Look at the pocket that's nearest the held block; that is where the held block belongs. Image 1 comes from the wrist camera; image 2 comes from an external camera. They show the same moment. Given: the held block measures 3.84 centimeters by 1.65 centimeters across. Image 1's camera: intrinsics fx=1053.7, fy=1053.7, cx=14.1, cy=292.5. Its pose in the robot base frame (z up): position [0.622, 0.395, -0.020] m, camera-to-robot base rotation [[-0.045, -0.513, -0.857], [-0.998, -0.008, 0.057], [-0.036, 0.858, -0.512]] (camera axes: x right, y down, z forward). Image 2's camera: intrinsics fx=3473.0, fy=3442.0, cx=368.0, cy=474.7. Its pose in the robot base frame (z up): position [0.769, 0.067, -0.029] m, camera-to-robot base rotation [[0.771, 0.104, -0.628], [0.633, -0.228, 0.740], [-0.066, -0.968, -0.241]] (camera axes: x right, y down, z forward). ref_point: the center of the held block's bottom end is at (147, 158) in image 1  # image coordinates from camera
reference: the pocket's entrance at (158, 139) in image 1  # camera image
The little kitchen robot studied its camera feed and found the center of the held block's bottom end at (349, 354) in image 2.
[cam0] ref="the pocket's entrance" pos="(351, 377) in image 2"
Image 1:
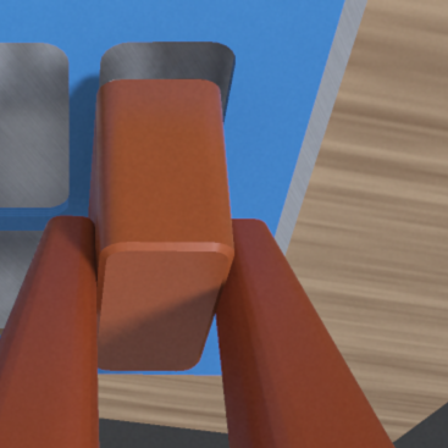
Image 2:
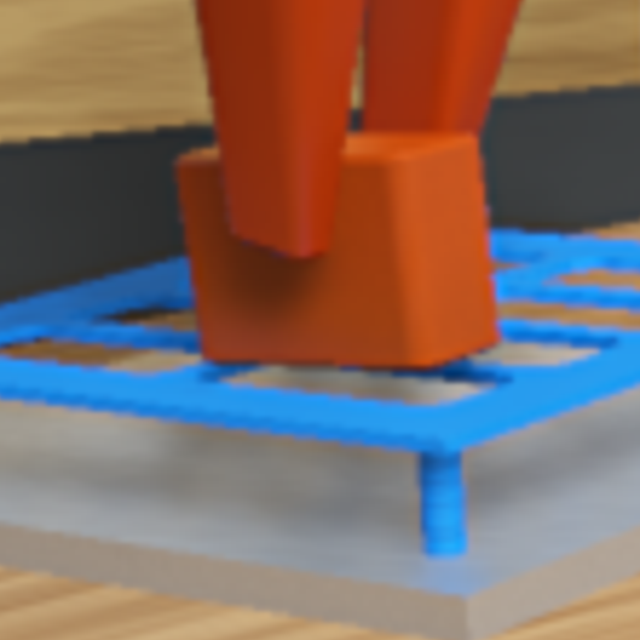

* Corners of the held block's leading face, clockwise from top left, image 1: (103, 78), (216, 78), (183, 223), (92, 222)
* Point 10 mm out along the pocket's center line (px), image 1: (161, 193)
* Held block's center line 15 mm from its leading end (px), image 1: (151, 246)
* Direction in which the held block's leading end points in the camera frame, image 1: [0.02, -0.89, 0.46]
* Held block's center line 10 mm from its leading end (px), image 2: (339, 275)
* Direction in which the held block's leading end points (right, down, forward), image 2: [0.12, 0.97, 0.21]
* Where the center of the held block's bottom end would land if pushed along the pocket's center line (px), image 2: (350, 373)
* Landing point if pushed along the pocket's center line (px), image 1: (147, 145)

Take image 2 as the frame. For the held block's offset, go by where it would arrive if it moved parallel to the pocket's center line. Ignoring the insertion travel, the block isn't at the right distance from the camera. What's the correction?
Bring it closer to the camera.

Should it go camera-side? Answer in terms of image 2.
Yes.

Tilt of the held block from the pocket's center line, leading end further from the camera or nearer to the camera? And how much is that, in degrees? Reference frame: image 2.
2 degrees nearer

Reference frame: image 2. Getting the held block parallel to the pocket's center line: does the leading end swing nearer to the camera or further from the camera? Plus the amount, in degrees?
2 degrees further

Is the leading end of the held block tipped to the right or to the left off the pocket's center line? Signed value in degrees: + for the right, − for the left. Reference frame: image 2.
3

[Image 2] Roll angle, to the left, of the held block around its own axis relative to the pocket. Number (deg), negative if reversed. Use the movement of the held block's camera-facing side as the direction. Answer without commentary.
1

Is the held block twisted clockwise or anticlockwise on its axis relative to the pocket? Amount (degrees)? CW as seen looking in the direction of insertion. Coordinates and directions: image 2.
1 degree clockwise

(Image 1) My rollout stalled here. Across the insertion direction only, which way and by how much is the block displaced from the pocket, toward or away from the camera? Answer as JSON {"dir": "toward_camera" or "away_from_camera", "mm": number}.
{"dir": "away_from_camera", "mm": 1}

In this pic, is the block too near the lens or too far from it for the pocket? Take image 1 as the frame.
Too far
